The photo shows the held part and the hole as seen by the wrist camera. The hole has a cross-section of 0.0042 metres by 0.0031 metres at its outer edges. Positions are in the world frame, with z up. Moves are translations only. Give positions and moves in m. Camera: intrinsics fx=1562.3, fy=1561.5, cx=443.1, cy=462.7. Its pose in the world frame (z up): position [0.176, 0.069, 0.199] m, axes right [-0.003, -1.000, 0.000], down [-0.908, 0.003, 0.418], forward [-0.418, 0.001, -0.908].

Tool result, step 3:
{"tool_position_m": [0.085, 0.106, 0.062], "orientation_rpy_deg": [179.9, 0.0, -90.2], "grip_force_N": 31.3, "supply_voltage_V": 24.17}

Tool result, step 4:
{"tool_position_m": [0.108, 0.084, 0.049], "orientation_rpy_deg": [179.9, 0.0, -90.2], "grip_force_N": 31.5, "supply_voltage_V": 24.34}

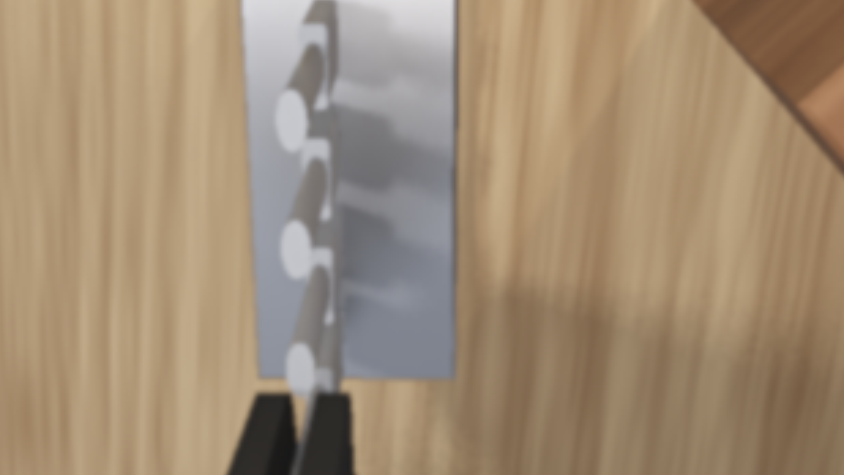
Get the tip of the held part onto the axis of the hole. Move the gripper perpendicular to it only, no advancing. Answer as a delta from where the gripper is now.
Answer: [-0.001, 0.000, 0.000]
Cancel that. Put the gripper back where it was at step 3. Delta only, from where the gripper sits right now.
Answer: [-0.023, 0.022, 0.013]
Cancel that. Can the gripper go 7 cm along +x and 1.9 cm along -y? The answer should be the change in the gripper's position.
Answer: [0.070, -0.019, 0.000]
